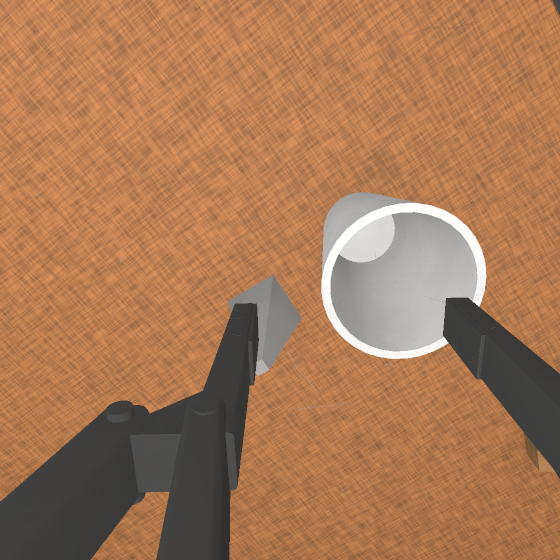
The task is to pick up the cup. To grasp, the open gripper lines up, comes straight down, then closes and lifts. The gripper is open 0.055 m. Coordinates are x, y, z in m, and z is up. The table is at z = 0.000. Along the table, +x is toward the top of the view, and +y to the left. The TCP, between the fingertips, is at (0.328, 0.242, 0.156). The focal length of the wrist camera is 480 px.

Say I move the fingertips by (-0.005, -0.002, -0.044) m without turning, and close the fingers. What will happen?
The fingers miss it, and close on air.

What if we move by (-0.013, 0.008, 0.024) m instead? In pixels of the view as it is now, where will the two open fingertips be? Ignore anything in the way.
(221, 404) and (436, 399)

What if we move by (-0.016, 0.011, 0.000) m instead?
(223, 370) and (403, 365)
